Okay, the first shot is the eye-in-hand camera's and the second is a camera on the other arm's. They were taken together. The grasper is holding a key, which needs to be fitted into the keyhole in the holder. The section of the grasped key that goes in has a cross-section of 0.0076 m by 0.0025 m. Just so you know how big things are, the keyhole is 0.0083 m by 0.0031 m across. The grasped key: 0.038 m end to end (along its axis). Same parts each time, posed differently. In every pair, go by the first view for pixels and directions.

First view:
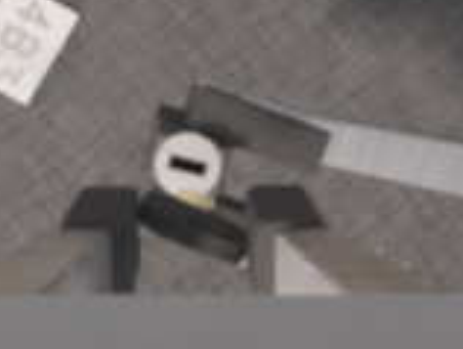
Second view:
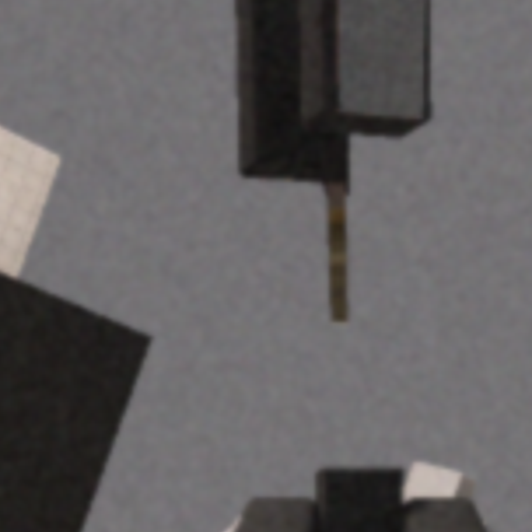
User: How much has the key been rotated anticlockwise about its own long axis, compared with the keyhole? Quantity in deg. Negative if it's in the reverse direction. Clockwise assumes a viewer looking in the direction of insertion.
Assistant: -8
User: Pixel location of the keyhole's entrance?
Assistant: (187, 165)
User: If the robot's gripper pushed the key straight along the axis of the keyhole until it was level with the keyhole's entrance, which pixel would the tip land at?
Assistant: (197, 179)

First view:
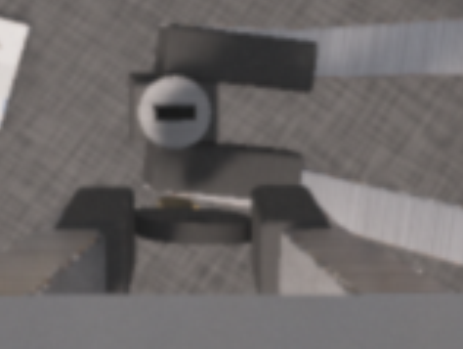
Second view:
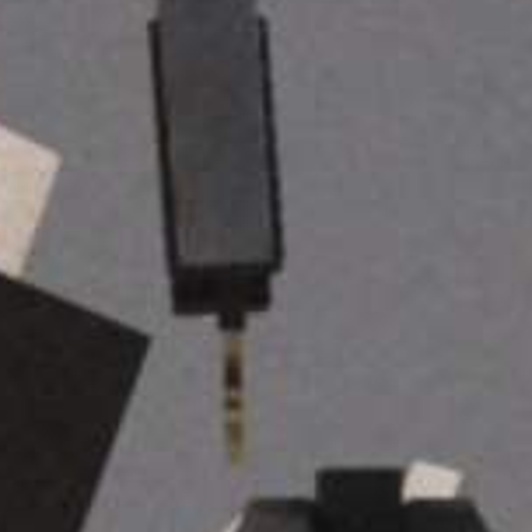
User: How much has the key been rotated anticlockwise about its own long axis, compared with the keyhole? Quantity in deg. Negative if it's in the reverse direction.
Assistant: -4
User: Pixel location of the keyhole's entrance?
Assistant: (174, 112)
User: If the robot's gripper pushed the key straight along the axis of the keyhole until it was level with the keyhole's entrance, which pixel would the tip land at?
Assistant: (174, 202)

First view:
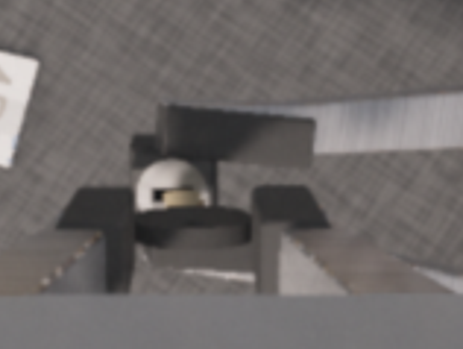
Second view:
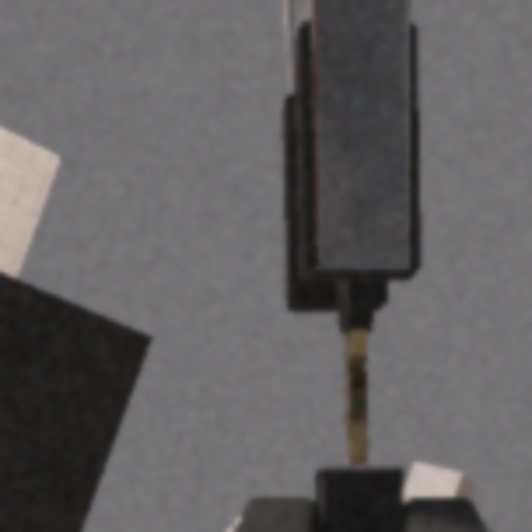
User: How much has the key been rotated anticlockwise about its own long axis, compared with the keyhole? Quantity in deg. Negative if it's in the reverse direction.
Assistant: 0
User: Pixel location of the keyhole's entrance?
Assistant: (172, 195)
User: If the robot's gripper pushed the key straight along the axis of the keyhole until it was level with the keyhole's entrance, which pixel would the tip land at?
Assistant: (183, 196)
